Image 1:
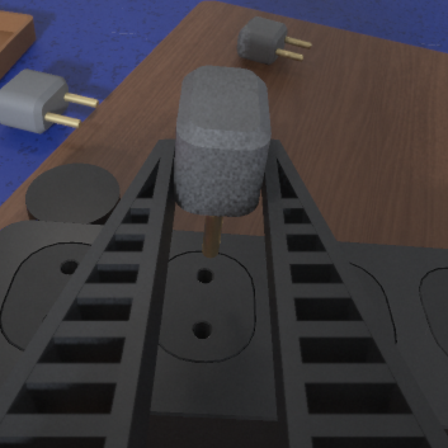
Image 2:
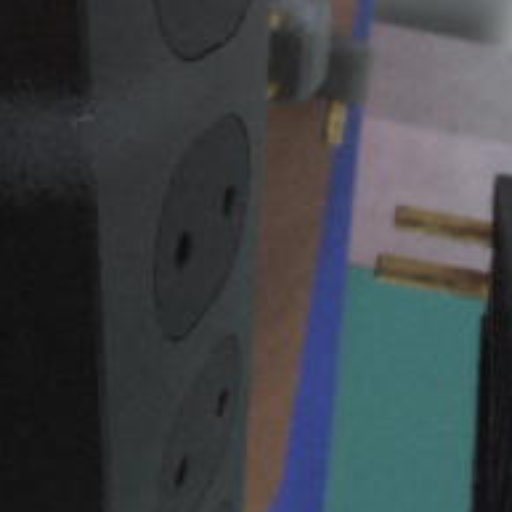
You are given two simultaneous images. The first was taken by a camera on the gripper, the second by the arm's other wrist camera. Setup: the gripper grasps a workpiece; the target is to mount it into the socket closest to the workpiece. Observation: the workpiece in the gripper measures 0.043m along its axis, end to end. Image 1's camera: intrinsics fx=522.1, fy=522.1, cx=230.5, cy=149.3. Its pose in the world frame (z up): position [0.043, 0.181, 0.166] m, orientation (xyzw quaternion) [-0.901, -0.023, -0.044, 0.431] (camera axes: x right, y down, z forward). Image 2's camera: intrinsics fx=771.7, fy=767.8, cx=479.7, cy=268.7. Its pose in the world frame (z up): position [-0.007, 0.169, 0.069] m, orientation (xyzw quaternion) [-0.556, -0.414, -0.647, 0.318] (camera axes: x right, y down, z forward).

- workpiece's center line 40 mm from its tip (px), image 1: [224, 107]
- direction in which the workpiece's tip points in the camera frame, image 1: [-0.10, 0.77, 0.62]
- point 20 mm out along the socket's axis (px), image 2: [338, 248]
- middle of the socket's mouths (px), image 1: [203, 301]
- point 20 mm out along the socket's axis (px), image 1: [208, 258]
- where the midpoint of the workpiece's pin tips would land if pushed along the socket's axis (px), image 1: [204, 284]
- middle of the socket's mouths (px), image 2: [208, 224]
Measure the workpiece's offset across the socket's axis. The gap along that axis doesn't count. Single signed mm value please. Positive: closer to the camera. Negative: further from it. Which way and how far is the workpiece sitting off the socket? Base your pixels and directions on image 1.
-6
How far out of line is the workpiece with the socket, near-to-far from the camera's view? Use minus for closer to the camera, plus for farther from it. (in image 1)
+6 mm
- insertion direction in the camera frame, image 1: [-0.10, 0.77, 0.62]
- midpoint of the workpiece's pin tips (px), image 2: [386, 239]
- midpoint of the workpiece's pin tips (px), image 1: [211, 226]
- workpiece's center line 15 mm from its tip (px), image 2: [478, 256]
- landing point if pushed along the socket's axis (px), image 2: [222, 209]
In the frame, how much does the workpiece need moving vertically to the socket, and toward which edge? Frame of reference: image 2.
3 mm, toward the bottom edge
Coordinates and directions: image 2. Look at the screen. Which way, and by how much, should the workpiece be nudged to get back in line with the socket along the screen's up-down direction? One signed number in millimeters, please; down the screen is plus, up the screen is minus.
+3 mm
